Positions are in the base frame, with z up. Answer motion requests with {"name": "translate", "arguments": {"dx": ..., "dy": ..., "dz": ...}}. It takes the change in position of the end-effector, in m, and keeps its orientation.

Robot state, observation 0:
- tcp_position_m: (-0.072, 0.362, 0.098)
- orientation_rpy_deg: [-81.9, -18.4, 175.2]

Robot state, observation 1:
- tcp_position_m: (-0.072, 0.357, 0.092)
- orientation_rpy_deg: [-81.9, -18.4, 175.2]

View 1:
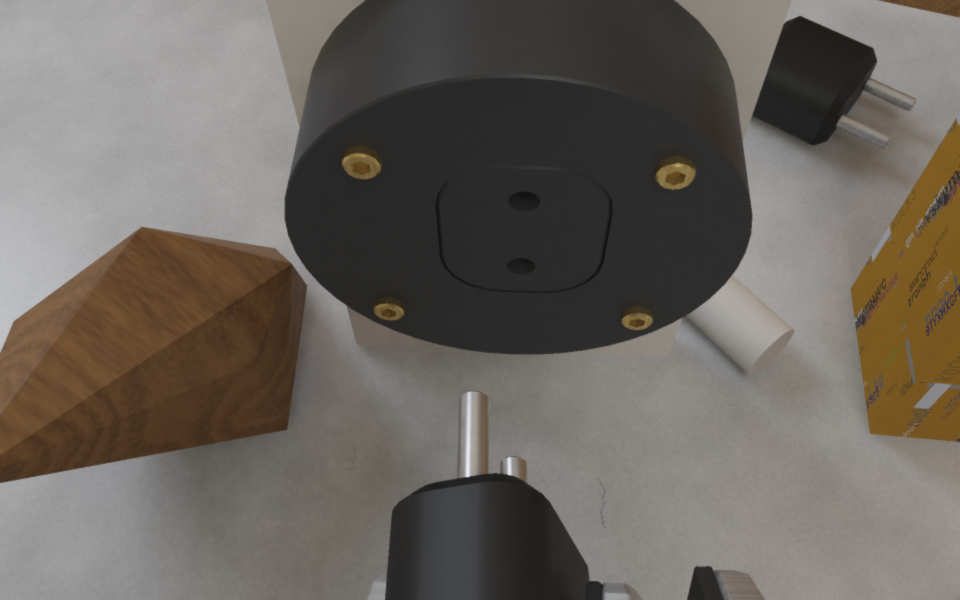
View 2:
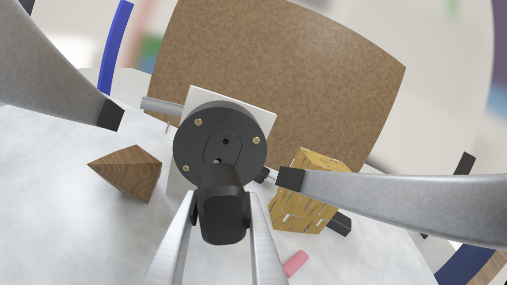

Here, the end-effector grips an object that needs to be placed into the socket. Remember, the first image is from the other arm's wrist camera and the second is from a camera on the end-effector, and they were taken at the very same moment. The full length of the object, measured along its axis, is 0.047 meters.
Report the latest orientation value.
[-81.9, -18.4, 175.2]
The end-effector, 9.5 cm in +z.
{"name": "translate", "arguments": {"dx": 0.000, "dy": 0.000, "dz": 0.095}}
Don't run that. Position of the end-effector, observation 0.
(-0.072, 0.362, 0.098)
